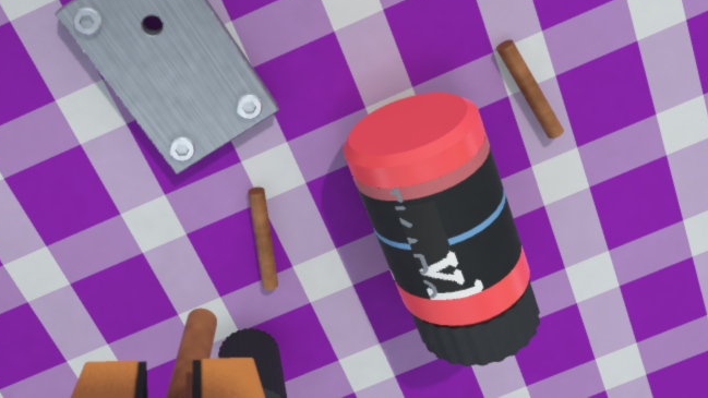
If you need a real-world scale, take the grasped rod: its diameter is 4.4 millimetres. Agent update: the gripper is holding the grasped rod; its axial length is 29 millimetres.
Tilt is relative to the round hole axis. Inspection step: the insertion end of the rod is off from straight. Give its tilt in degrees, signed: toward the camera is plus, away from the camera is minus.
4°
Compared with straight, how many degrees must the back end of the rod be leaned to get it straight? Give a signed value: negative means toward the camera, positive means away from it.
-4°
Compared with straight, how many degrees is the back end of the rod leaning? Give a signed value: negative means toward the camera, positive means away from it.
+4°
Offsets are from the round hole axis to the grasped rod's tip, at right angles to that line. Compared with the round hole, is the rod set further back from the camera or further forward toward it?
Further back
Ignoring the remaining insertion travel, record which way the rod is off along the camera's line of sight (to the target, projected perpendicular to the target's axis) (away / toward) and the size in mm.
Away, 25.0 mm
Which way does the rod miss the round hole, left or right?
right
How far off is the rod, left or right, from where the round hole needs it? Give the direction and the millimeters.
14.1 mm right
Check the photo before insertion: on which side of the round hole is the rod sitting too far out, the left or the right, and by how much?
The right, 14.1 mm
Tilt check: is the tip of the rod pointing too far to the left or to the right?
right
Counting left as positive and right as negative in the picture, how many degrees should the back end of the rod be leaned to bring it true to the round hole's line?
-9°
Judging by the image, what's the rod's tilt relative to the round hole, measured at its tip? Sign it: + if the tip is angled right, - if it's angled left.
9°
